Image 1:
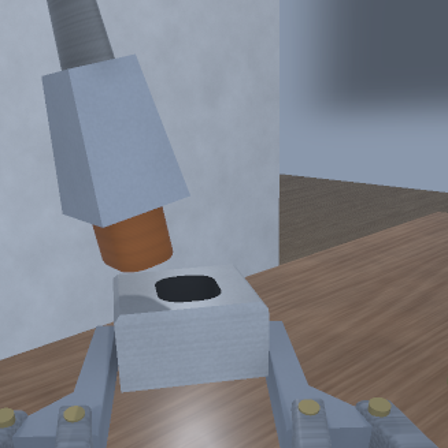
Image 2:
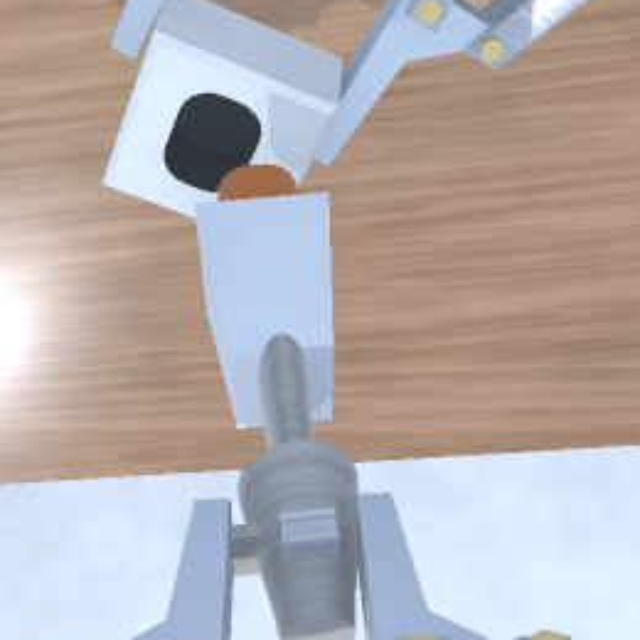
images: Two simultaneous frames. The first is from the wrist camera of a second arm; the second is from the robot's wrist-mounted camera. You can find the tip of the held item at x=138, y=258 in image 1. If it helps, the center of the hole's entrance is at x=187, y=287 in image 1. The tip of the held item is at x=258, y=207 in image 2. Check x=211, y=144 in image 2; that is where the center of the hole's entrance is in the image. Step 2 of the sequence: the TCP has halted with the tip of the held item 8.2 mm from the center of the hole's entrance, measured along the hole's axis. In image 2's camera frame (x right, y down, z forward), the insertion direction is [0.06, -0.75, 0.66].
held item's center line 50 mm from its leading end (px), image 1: x=86, y=64
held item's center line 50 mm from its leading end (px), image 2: x=283, y=389
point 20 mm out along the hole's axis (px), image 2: x=199, y=205
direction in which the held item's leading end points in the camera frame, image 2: [-0.11, -0.75, 0.65]
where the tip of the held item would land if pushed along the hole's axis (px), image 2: x=261, y=182
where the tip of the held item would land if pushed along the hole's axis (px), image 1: x=140, y=287

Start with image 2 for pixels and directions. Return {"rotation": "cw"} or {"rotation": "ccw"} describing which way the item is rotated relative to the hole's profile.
{"rotation": "ccw"}

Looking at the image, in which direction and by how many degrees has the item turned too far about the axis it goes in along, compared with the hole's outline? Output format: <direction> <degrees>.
counterclockwise 24.2

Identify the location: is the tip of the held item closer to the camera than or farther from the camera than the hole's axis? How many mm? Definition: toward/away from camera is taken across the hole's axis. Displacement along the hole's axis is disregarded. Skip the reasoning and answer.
farther, 7 mm

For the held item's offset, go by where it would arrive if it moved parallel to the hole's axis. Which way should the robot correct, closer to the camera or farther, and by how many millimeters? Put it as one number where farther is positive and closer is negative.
-7 mm

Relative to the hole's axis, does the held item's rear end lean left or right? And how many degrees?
right, 9.9°
